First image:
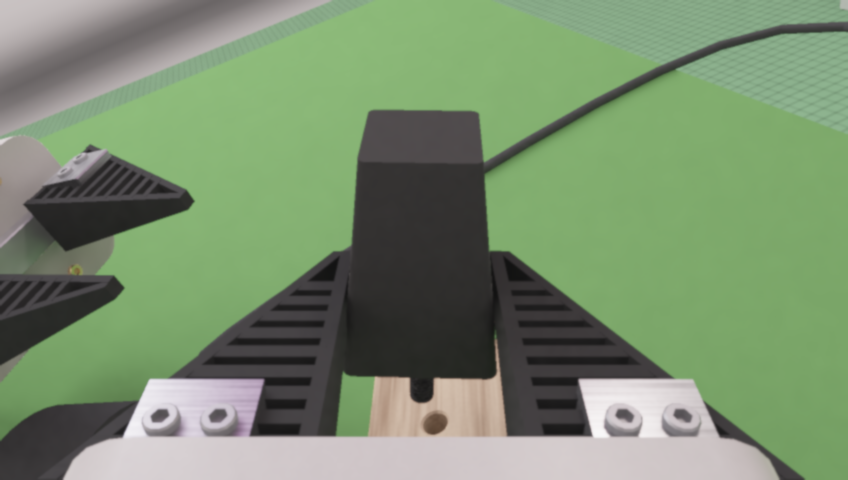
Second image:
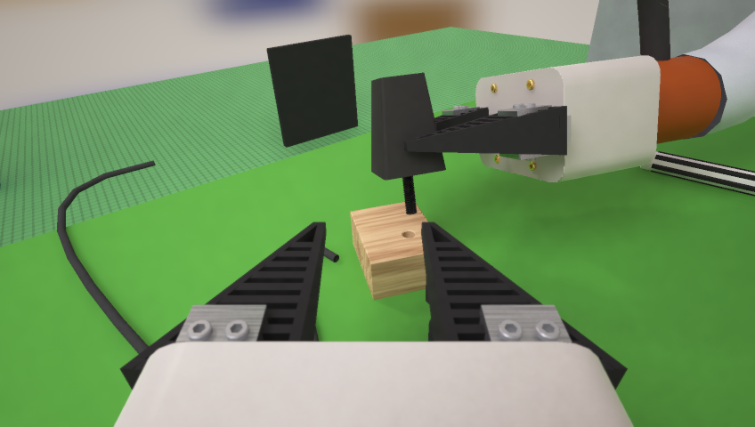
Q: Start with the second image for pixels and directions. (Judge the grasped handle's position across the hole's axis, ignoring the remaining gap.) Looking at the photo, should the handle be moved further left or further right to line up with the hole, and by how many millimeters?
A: Further left, 1 mm
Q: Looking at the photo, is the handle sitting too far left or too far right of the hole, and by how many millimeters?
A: Too far right, 1 mm
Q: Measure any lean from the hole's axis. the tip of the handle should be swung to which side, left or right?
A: left
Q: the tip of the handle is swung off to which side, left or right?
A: right
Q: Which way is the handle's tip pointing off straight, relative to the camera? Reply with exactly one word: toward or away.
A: toward
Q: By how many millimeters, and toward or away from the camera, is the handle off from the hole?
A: 1 mm away from the camera.
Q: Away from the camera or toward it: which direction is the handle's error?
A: Away from the camera.
